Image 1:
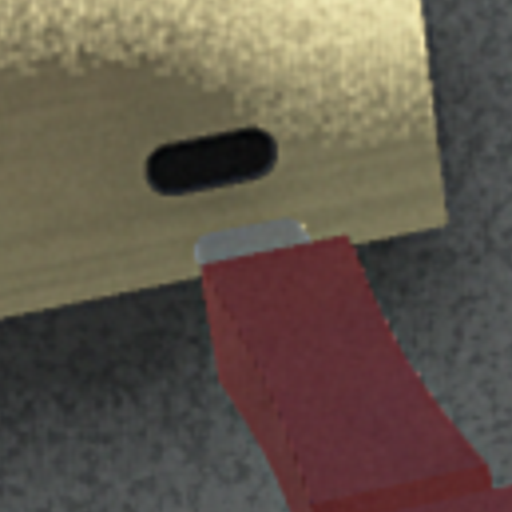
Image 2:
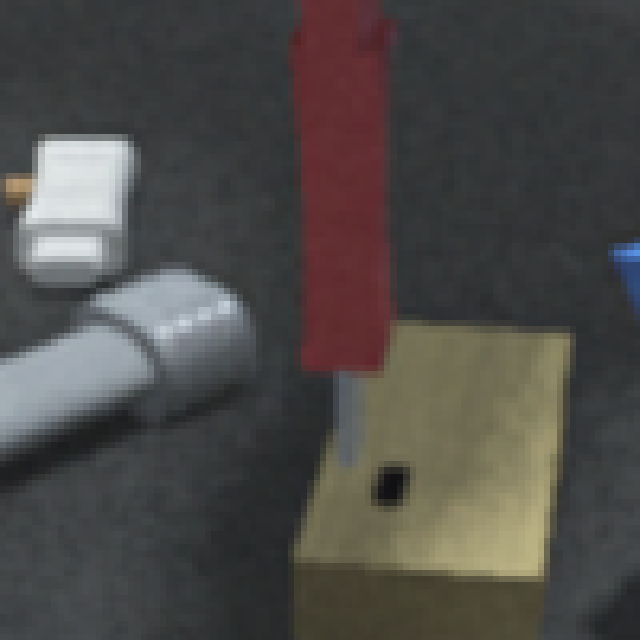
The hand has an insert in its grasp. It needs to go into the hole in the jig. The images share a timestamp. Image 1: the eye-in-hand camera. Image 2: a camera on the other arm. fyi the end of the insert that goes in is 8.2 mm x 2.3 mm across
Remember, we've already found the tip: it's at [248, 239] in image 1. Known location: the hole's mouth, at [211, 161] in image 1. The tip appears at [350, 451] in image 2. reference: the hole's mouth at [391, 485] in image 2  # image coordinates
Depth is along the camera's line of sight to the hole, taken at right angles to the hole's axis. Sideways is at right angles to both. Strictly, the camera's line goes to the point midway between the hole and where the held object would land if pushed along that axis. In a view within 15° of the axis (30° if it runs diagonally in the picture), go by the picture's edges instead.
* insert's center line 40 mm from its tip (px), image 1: [372, 480]
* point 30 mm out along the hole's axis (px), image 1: [293, 318]
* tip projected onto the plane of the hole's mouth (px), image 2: [351, 487]
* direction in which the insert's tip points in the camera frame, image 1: [-0.27, -0.38, 0.88]

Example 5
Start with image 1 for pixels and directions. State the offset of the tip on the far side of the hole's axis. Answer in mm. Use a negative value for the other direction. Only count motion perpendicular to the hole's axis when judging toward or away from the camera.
4.7

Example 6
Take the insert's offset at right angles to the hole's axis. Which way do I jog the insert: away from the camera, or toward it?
toward
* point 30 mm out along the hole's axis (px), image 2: [390, 252]
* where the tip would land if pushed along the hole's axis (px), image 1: [235, 216]
